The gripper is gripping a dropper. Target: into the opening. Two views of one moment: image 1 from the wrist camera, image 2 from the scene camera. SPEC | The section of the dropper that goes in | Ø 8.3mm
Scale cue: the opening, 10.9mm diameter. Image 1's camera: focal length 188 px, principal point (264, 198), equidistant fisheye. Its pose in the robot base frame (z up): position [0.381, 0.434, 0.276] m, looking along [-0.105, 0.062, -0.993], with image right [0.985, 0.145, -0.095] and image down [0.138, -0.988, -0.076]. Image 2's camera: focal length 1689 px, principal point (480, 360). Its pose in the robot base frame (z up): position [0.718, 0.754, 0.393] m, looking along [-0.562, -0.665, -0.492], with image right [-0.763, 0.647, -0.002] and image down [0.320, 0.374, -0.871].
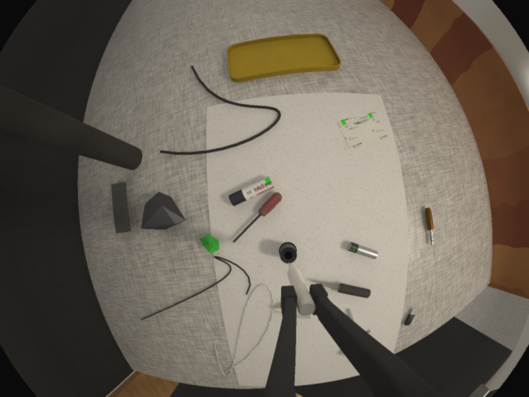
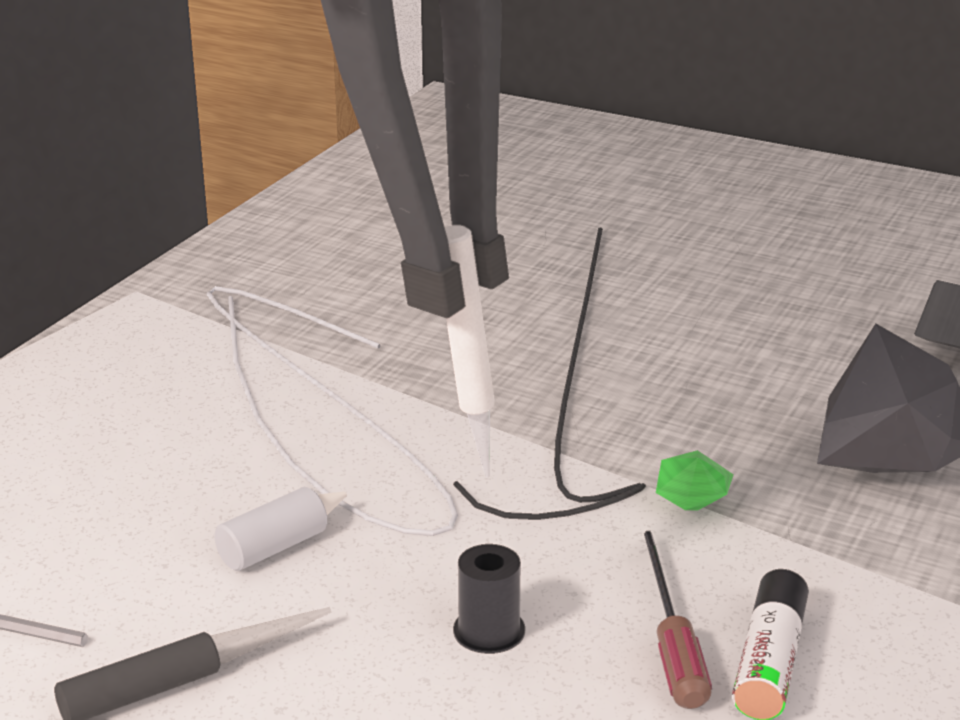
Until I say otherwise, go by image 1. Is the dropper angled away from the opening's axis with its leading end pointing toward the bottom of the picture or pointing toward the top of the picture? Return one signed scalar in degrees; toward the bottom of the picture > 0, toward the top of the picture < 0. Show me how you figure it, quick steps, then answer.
Leading end at (289, 263)
50 mm back along its center line: (296, 281)
If it were straight, that would be at (291, 278)
The difference has a component of 4.0 px toward the bottom of the picture
At about 1.05 px/mm, that's 4.0 / 1.05 = 3.8 mm
Its rear end leans asin(3.8 / 50) = 4° that way, so its leading end points toward the top of the picture
Answer: -4
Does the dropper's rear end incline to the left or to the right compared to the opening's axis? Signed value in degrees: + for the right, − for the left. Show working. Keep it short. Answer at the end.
Leading end at (289, 263)
50 mm back along its center line: (296, 281)
If it were straight, that would be at (291, 278)
The difference has a component of 5.4 px to the right
At about 1.14 px/mm, that's 5.4 / 1.14 = 4.7 mm
Its rear end leans asin(4.7 / 50) = 5° that way, so its leading end points to the left
Answer: +5
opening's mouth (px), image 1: (288, 255)
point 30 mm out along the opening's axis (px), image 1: (289, 261)
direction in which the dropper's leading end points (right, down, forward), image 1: [0.00, 0.00, 1.00]
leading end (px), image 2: (487, 476)
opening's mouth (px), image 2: (489, 562)
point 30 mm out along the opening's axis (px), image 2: (489, 492)
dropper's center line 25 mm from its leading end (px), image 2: (479, 416)
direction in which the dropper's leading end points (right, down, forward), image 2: [0.12, 0.85, 0.51]
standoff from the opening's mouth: 36.6 mm
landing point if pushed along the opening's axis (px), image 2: (487, 561)
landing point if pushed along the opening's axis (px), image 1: (288, 255)
